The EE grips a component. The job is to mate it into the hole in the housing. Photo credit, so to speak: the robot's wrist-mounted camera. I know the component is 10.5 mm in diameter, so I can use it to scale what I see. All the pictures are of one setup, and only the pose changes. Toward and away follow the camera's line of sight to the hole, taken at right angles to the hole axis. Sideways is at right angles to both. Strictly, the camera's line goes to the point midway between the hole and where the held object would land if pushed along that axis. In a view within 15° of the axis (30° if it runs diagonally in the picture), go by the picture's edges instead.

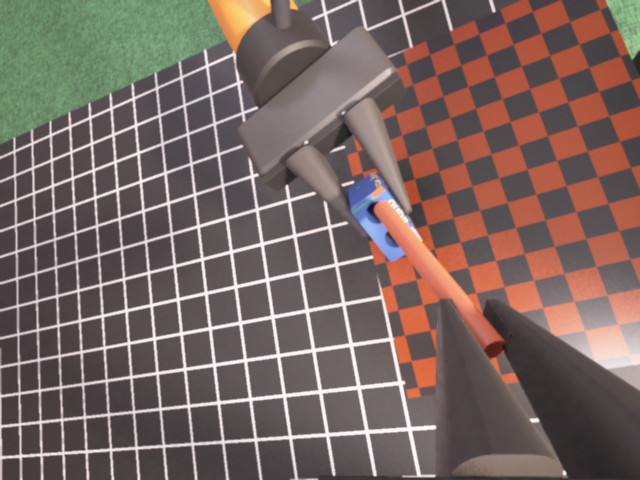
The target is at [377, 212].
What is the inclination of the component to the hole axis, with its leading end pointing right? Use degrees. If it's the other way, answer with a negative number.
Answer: -10

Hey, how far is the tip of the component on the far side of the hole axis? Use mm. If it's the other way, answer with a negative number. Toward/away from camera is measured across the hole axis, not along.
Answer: -7
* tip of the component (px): [382, 208]
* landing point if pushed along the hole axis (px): [379, 201]
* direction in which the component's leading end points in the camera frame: [-0.24, -0.54, 0.81]
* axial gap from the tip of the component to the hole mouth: 12 mm

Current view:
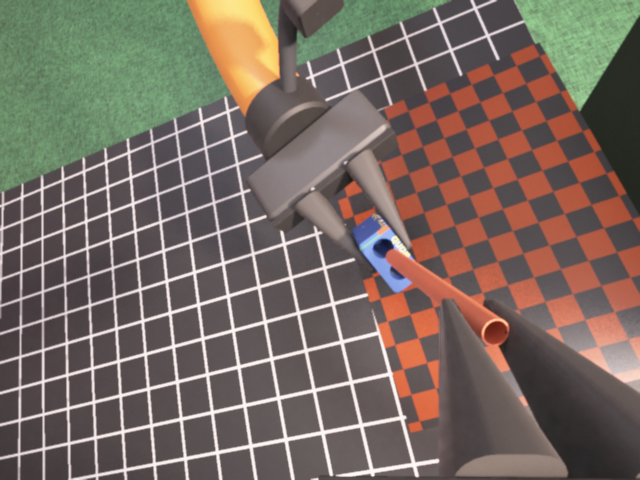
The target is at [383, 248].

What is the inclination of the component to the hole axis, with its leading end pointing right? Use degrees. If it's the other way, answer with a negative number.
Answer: -4

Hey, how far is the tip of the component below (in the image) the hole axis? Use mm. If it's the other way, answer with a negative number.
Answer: -5
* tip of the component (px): [393, 257]
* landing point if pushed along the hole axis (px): [383, 241]
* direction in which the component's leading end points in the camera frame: [-0.14, -0.20, 0.97]
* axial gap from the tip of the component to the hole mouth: 29 mm

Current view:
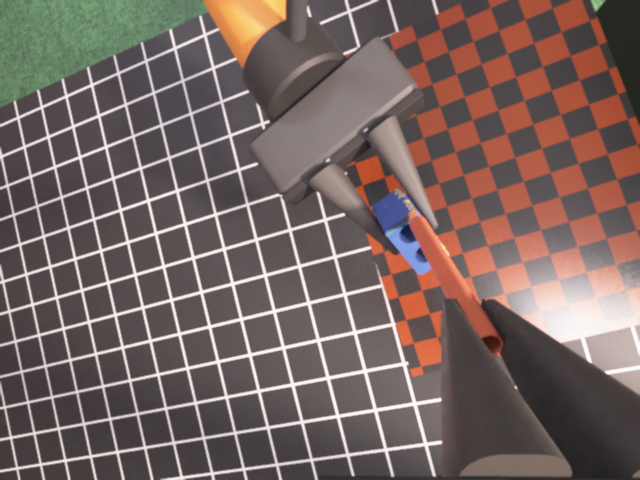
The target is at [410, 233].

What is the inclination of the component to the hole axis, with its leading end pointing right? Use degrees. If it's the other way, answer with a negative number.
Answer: 3

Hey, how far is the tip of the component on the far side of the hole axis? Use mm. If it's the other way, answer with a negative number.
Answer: -11
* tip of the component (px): [417, 223]
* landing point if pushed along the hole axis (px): [412, 215]
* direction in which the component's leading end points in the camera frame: [0.00, -0.44, 0.90]
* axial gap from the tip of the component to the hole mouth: 10 mm

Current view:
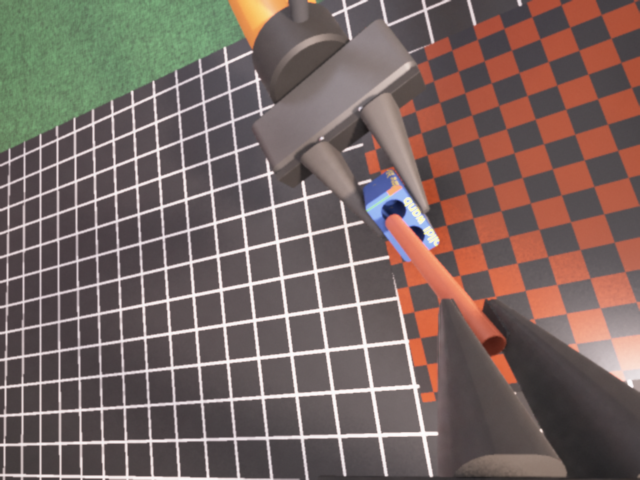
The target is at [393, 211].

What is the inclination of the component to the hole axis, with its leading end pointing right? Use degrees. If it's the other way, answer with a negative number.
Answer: -11

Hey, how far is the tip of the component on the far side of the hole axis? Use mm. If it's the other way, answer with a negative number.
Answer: 6
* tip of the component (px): [393, 222]
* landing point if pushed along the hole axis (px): [392, 219]
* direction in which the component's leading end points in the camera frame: [-0.15, -0.44, 0.88]
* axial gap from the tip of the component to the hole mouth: 4 mm

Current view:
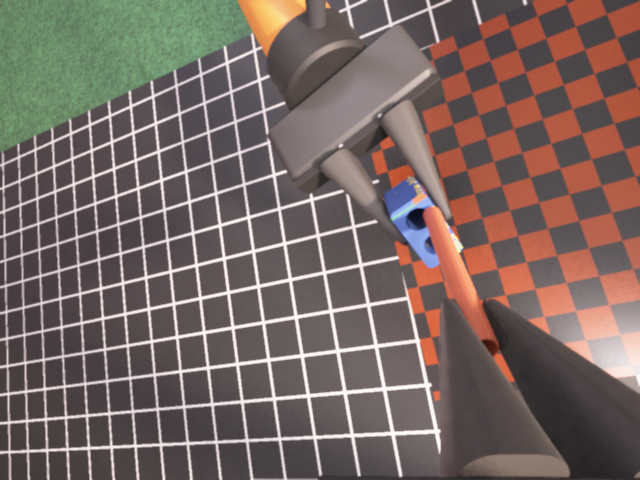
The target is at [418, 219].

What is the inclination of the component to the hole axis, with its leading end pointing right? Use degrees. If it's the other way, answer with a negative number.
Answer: 4
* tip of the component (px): [431, 214]
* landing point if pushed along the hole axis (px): [431, 212]
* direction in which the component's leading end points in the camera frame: [0.08, -0.50, 0.86]
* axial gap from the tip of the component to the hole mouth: 2 mm

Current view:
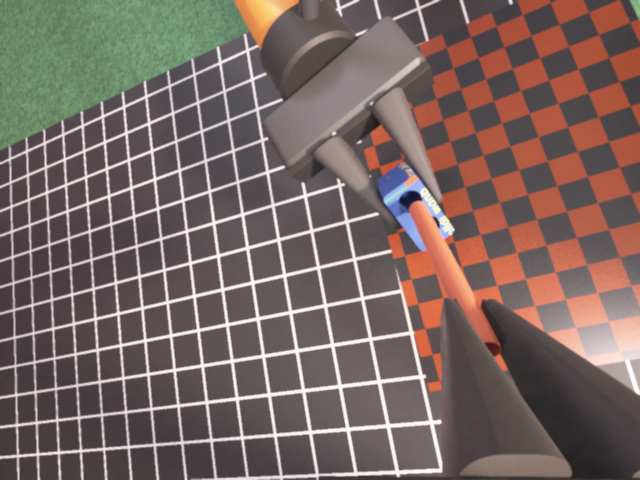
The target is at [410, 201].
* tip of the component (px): [417, 208]
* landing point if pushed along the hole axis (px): [413, 201]
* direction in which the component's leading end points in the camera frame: [-0.01, -0.54, 0.84]
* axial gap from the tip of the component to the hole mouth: 12 mm

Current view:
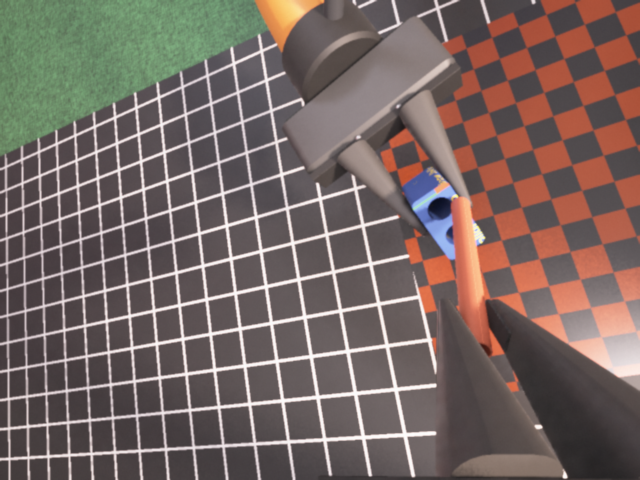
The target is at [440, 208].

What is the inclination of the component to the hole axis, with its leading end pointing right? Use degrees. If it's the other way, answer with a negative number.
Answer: 13

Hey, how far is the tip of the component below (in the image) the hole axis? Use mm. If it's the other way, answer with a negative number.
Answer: -4
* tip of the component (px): [460, 204]
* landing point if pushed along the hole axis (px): [457, 202]
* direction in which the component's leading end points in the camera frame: [0.23, -0.56, 0.80]
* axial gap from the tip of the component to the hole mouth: 5 mm

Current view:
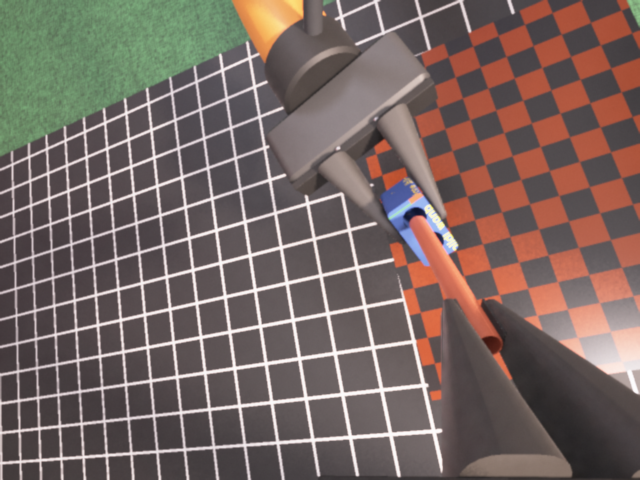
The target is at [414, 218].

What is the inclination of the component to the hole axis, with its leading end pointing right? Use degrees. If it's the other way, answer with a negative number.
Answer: 0

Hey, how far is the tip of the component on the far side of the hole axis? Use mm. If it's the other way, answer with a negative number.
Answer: 0
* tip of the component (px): [417, 223]
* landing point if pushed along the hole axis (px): [414, 218]
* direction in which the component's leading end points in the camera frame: [0.00, -0.44, 0.90]
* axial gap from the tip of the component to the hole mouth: 9 mm
